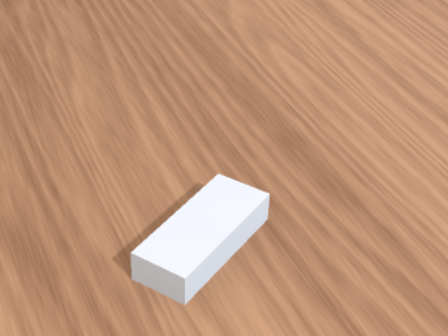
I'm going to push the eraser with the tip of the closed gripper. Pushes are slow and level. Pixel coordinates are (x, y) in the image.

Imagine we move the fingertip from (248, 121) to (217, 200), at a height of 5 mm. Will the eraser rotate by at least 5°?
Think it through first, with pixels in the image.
In the image, it goes mostly down.
The center of mass is at (202, 235).
The push's line passes through the center of mass.
Pushing down, through the center of mass, slides it with almost no turn.
Answer: No
